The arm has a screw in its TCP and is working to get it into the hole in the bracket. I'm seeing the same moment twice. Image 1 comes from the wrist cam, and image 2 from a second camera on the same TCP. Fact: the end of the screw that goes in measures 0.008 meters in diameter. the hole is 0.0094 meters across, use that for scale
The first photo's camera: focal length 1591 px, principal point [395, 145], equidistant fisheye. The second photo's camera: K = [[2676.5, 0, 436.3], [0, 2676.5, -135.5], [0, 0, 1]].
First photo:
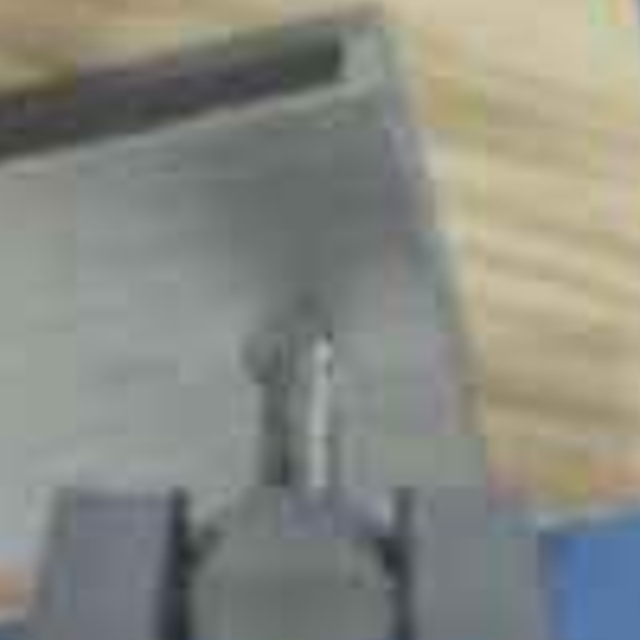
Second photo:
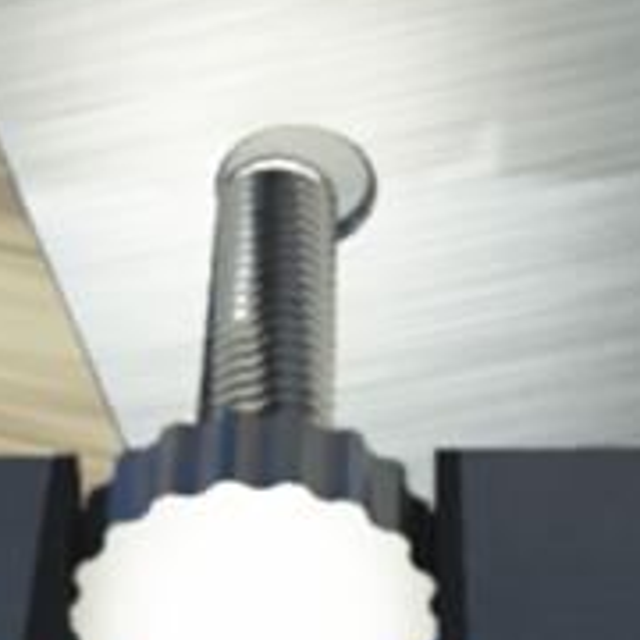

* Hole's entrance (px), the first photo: [292, 356]
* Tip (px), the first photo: [302, 363]
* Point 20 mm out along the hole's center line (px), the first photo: [283, 471]
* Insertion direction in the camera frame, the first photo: [-0.01, -0.45, 0.89]
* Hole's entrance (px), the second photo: [295, 189]
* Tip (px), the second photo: [277, 202]
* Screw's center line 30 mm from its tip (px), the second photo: [258, 540]
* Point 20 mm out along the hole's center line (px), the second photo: [290, 409]
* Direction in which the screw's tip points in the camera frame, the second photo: [-0.02, -0.49, 0.87]
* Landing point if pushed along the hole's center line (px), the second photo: [277, 189]
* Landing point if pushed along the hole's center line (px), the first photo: [303, 356]
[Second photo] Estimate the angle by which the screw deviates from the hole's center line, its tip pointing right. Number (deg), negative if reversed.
0.8
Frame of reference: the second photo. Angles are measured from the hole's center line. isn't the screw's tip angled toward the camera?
no
